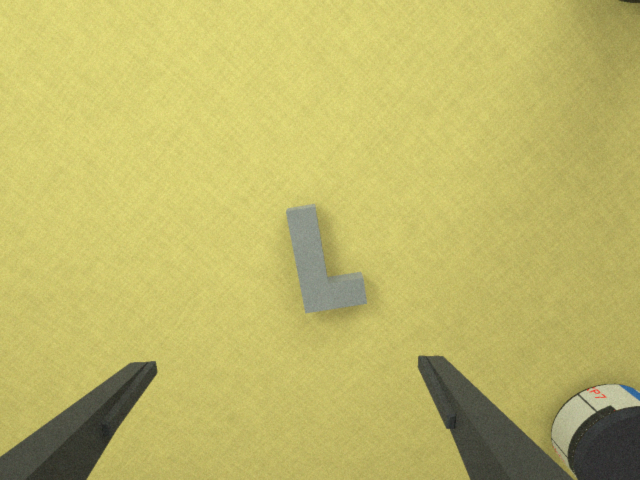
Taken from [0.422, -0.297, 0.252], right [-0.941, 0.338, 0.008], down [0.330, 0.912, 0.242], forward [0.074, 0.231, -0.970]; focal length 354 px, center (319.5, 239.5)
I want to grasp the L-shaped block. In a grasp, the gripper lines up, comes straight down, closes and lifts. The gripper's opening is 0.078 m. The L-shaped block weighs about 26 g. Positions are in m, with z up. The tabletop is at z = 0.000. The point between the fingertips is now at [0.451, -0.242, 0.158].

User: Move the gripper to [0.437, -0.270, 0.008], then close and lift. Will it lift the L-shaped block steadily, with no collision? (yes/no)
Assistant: no

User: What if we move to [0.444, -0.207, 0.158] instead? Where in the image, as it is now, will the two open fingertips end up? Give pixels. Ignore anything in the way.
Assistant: [226, 449] and [469, 443]

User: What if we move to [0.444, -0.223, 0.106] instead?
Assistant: [241, 329] and [413, 325]

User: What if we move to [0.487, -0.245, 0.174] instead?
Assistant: [1, 434] and [301, 427]

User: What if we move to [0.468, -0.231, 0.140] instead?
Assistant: [150, 376] and [367, 371]
